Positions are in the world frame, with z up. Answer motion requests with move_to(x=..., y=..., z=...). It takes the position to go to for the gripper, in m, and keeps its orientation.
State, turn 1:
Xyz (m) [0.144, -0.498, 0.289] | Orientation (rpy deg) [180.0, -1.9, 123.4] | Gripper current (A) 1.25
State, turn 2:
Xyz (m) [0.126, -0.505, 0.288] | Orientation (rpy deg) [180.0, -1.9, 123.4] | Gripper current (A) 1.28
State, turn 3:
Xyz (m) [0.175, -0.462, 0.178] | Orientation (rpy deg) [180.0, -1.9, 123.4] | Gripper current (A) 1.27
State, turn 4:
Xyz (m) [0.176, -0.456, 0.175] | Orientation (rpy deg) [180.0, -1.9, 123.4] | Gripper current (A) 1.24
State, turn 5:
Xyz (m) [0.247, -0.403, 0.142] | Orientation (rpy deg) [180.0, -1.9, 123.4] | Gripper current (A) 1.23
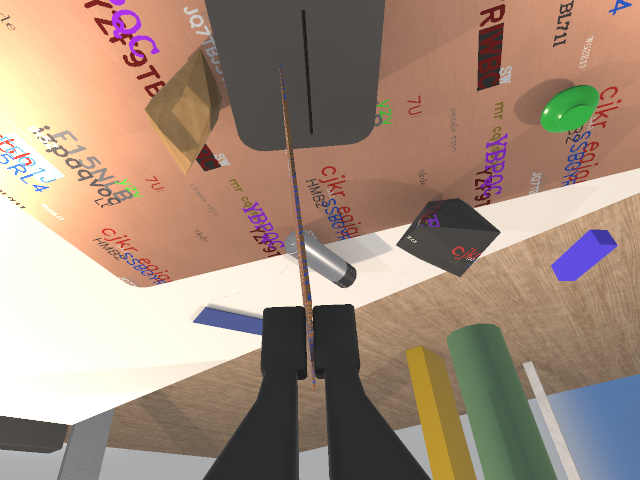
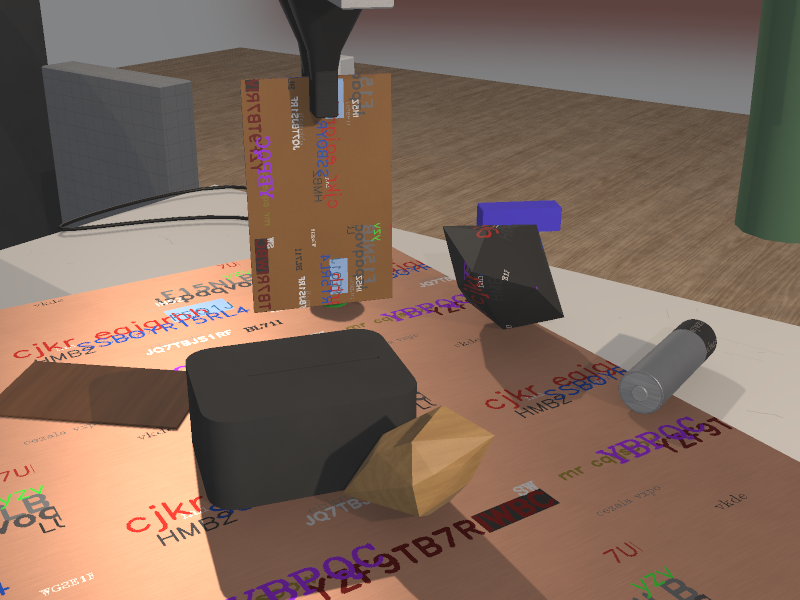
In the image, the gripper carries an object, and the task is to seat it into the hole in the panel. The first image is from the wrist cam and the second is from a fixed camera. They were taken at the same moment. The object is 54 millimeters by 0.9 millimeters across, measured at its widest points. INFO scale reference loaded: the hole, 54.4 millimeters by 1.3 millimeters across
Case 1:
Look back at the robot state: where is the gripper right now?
[0.247, -0.403, 0.142]
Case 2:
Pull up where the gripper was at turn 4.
[0.176, -0.456, 0.175]
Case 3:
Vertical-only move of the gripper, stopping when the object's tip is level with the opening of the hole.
move_to(x=0.247, y=-0.403, z=0.111)
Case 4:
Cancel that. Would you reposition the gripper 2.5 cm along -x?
move_to(x=0.222, y=-0.403, z=0.142)
